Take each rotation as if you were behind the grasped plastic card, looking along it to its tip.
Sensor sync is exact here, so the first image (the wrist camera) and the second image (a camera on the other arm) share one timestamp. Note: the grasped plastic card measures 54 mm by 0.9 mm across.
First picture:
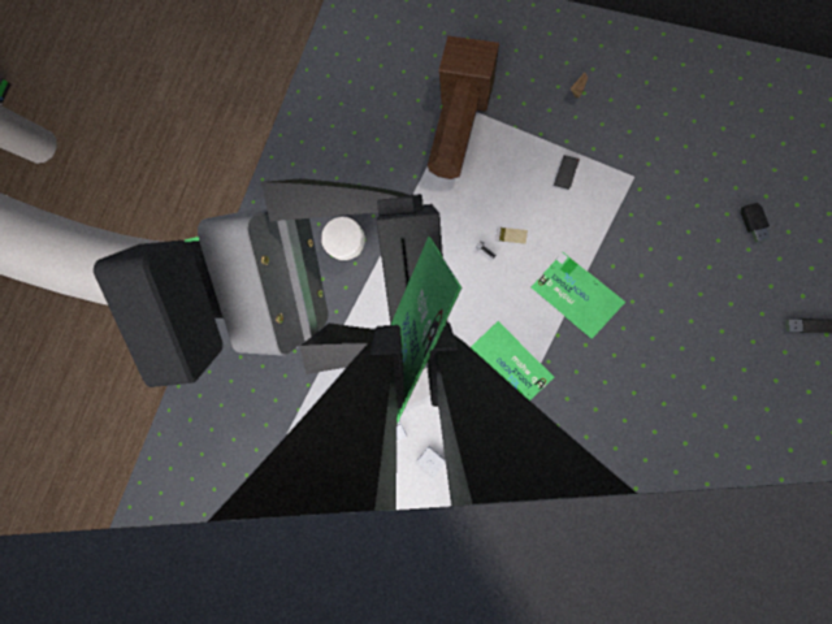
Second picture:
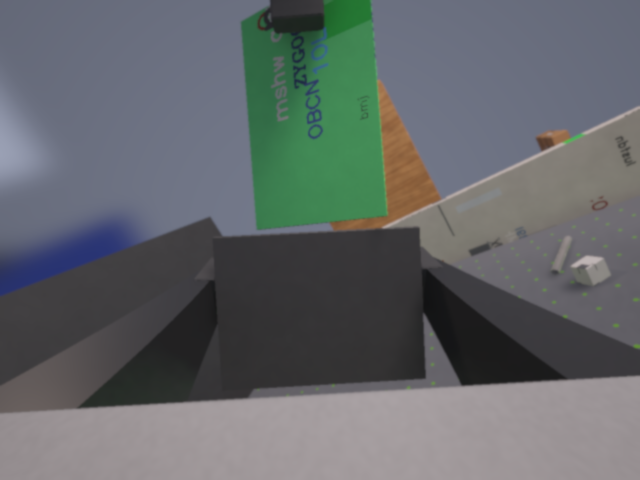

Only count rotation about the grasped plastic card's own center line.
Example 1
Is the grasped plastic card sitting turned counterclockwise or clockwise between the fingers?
Clockwise

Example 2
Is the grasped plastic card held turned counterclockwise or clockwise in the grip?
Clockwise
